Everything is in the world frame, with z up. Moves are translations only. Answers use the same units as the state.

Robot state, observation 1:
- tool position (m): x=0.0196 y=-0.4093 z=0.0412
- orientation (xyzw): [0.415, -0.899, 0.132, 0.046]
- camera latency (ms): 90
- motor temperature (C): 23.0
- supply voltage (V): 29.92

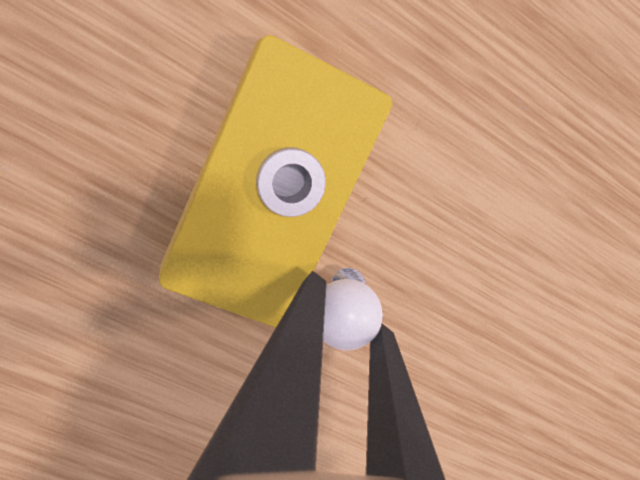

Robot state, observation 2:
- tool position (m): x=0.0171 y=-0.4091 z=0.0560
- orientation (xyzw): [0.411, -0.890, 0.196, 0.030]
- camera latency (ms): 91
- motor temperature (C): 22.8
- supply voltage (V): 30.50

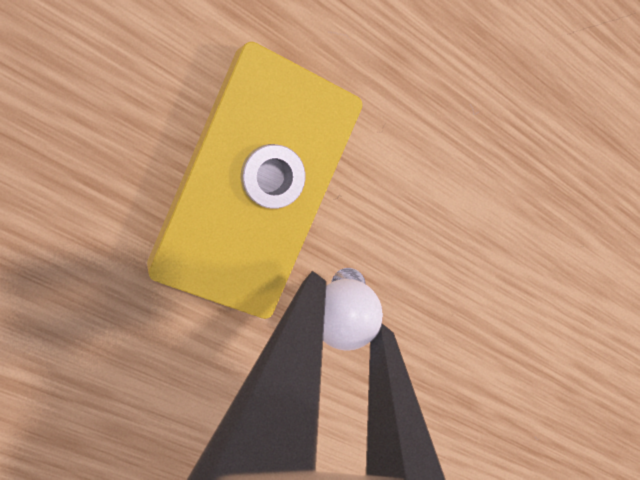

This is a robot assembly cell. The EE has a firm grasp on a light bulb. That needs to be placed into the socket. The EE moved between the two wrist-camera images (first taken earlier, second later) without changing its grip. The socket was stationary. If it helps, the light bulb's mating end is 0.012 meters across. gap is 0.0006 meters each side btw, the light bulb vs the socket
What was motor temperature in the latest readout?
22.8 C
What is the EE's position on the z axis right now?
0.0560 m
